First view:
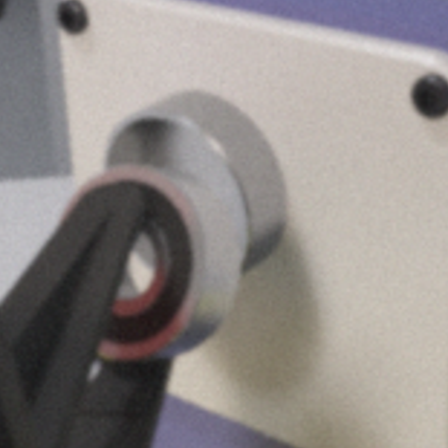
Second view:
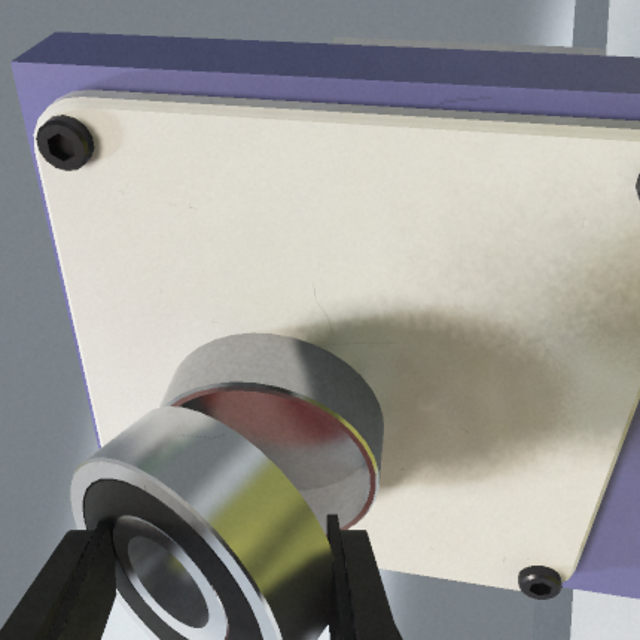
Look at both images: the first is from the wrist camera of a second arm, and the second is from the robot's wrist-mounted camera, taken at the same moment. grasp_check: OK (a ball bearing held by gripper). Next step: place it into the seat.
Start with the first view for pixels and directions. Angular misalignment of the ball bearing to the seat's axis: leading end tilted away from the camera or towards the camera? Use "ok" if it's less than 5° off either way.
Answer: away

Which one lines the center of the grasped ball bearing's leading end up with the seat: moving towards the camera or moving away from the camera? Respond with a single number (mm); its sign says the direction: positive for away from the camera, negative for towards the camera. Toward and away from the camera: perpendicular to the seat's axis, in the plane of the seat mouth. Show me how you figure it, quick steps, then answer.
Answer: The first view: leading end at (159,264), seat at (172,203)
The second view: leading end at (226,521), seat at (260,471)
Let g be the gap along the axis, d the offset away from the first view's camera, and s the offset downward in the first view
s ≈ 7.7 mm
In the first view it looks 6.4 mm out along the axis: 0.74 g + 0.67 d - 0.01 s = 6.4
In the second view it looks -2.2 mm across the axis (right is positive): 0.74 d + 0.67 s = -2.2
Solving: g = 17.8 mm, d = -9.9 mm
Answer: +9.9

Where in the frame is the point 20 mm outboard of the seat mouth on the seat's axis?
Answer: (93,248)

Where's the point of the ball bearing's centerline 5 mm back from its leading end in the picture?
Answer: (141,263)

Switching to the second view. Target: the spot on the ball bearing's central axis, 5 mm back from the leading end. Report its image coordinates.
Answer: (196,552)

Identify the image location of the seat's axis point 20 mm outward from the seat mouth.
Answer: (225,603)

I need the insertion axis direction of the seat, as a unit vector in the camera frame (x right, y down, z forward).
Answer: [0.18, -0.56, 0.81]

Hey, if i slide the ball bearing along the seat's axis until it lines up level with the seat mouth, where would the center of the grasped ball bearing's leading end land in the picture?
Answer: (258,408)

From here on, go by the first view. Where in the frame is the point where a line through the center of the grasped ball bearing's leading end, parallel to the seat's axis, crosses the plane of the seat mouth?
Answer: (229,222)

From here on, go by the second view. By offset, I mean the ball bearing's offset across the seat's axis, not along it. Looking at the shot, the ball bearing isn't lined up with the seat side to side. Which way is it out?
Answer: Left

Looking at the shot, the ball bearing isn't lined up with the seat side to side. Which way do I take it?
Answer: Right
